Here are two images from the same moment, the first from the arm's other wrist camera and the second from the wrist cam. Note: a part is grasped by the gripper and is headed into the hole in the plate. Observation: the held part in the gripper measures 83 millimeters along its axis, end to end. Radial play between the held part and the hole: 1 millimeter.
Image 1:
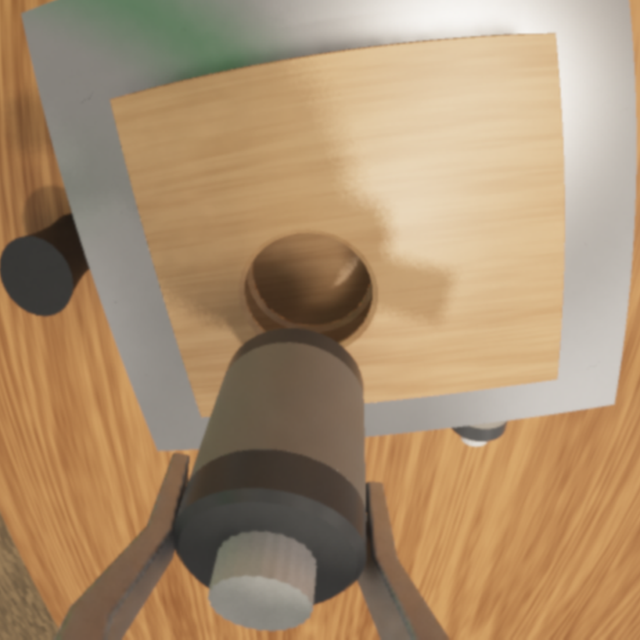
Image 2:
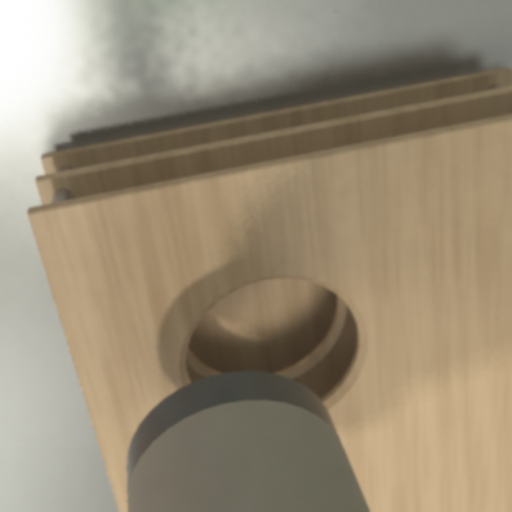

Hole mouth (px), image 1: [307, 296]
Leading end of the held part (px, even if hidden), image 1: [294, 385]
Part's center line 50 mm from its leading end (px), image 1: [276, 497]
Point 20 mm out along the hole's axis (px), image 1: [303, 322]
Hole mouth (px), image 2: [275, 358]
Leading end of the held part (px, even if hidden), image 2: [231, 448]
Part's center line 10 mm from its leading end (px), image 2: [239, 485]
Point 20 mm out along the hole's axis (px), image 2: [293, 411]
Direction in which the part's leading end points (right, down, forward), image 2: [-0.17, -0.42, 0.89]
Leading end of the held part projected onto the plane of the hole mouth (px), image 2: [211, 356]
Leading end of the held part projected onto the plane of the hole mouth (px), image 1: [302, 336]
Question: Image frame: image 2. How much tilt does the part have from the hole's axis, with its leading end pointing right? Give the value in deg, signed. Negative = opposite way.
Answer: 0
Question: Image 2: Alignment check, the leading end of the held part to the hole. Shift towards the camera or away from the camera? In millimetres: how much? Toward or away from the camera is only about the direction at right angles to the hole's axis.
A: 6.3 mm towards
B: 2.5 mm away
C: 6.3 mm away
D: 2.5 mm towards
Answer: C
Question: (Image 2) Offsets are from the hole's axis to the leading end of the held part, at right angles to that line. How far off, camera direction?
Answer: 6.3 mm too close to the camera.
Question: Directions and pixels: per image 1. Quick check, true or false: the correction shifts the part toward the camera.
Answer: True
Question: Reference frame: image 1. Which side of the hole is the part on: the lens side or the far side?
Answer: the far side
